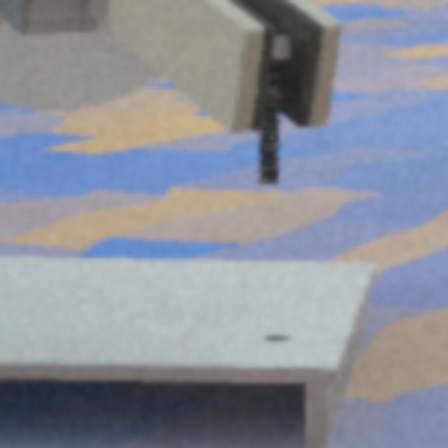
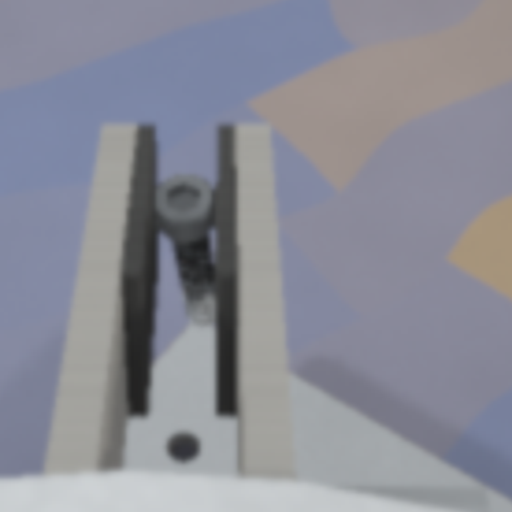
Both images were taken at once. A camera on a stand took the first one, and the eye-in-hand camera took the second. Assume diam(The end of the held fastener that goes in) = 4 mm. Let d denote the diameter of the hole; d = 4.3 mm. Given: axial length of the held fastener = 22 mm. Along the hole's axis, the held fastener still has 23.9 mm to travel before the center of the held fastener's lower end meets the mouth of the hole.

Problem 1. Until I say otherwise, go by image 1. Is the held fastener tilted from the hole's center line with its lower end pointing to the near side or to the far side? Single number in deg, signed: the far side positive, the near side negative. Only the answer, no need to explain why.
-8

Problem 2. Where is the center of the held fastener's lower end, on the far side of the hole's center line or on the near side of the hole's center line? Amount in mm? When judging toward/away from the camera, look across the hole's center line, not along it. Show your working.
Image 1: lower end at (268, 185), hole at (277, 338)
Image 2: lower end at (204, 312), hole at (183, 447)
Let g be the gap along the axis, d the offset away from image 1's camera, and s the offset to the right in image 1
s ≈ -1.1 mm
In image 1 it looks 22.5 mm out along the axis: 0.97 g + 0.23 d = 22.5
In image 2 it looks 14.3 mm out along the axis: 0.51 g - 0.73 d + 0.45 s = 14.3
Solving: g = 24.0 mm, d = -3.5 mm
Answer: Near side, 3.5 mm
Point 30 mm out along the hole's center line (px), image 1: (276, 141)
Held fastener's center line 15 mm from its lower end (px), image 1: (269, 83)
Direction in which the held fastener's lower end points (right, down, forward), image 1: [-0.01, 1.00, 0.03]
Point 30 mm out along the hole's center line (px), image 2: (177, 297)
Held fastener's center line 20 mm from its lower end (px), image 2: (185, 208)
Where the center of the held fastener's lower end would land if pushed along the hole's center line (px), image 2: (206, 428)
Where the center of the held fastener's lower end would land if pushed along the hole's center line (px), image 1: (269, 343)
